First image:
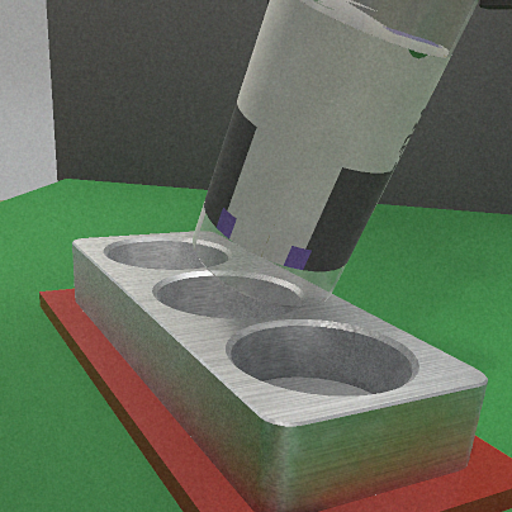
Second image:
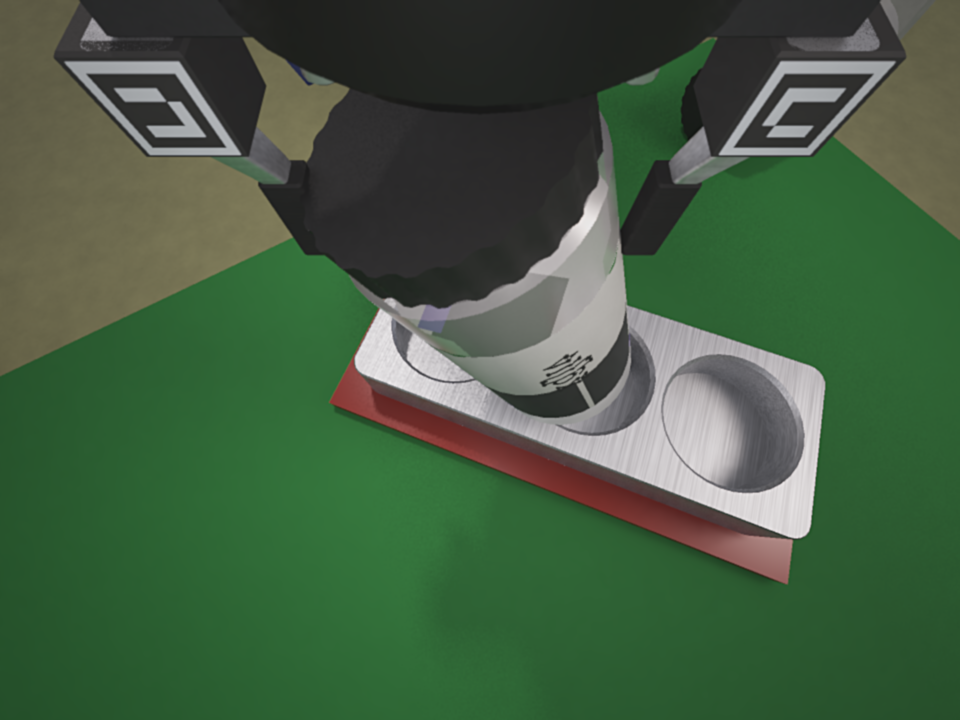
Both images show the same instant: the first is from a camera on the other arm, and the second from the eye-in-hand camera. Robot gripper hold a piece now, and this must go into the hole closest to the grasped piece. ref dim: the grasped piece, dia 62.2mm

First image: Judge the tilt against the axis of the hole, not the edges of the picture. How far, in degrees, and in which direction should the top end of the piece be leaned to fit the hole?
16° to the left

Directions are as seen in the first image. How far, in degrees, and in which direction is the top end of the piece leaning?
16° to the right

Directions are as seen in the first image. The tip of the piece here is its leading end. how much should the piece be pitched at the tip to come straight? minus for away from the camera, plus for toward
+13°

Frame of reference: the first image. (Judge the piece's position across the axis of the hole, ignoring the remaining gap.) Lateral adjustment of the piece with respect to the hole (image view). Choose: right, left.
Left

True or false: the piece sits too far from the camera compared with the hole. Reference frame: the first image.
False

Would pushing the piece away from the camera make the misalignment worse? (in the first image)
No

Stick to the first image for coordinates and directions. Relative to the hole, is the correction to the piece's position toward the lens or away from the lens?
Away from the lens
